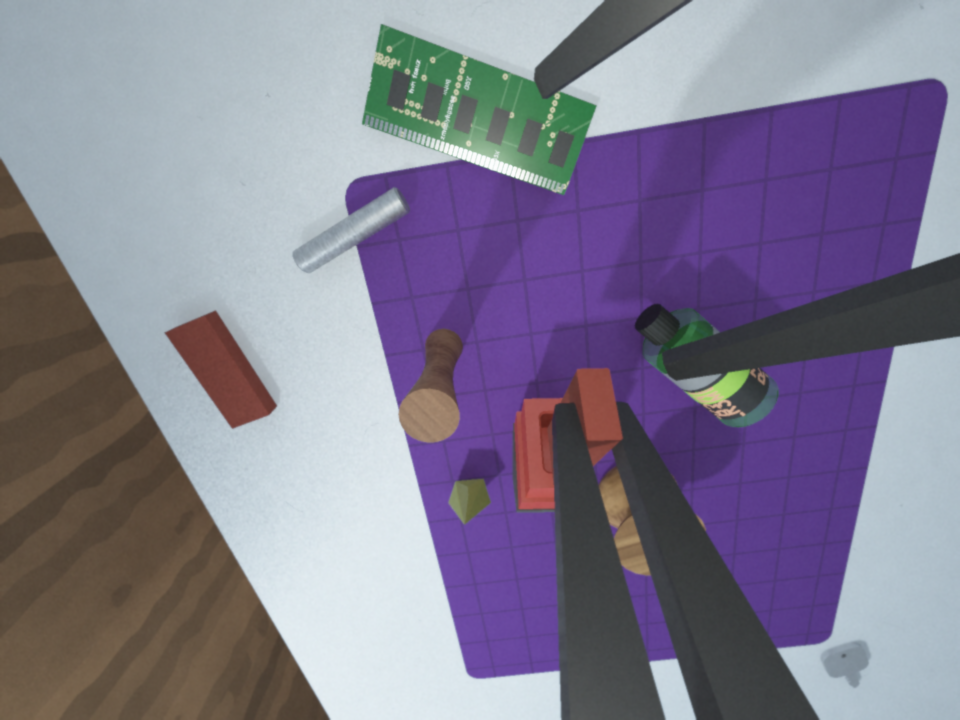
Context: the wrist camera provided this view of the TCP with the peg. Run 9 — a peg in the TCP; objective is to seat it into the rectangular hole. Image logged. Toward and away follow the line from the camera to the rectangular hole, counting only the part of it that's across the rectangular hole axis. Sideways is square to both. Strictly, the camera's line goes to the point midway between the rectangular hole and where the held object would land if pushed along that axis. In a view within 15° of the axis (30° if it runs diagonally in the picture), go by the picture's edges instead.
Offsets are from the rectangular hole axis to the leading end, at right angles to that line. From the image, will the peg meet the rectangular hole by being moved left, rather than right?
Yes

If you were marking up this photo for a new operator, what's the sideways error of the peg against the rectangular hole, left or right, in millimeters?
Right, 4.0 mm

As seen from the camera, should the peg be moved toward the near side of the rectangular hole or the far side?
far

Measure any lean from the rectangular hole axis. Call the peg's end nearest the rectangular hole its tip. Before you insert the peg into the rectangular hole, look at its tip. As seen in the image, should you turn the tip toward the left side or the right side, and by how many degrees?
The right side, 2 degrees
